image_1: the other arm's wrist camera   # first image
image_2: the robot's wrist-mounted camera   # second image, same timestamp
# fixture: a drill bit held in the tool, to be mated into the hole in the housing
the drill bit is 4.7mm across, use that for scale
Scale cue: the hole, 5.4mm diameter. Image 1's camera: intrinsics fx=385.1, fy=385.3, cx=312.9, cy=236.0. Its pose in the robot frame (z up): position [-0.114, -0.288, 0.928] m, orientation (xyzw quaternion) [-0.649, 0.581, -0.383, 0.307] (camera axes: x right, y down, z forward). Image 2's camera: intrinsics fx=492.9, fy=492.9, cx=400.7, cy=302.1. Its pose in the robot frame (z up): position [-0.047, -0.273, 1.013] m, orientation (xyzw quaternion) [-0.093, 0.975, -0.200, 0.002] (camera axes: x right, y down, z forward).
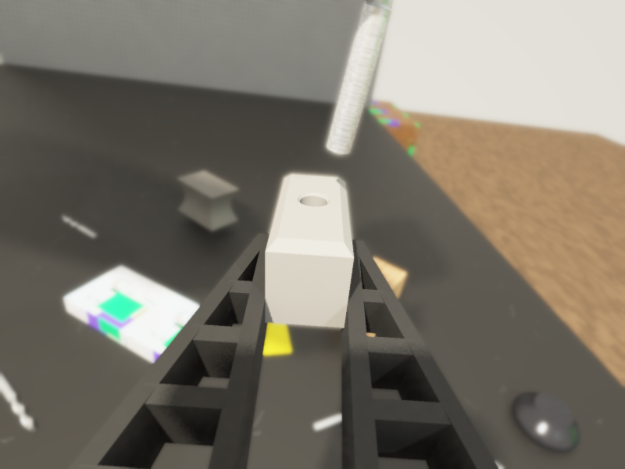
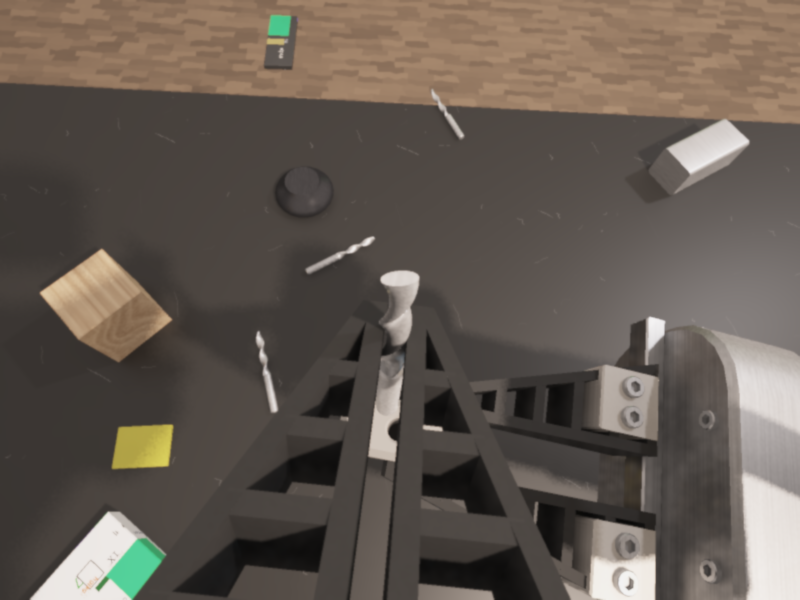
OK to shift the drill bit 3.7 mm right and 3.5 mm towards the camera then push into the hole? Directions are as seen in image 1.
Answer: Not yet. That move goes the wrong way. Tilt the drill bit's back end 10° left, pivoting on its leading end. Shift the drill bit 3.7 mm left and 3.5 mm towards the camera. Then guide it straight in.
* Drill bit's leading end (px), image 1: (337, 151)
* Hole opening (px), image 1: (313, 199)
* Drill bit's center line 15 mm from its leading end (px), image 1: (360, 67)
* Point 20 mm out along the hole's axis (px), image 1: (321, 90)
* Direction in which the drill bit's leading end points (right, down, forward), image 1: [-0.23, 0.82, 0.52]
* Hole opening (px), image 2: (398, 429)
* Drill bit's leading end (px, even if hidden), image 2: (386, 405)
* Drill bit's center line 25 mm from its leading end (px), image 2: (390, 364)
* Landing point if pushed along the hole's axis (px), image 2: (387, 410)
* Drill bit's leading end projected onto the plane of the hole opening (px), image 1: (333, 193)
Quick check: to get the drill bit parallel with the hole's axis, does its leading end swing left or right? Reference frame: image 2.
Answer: Right
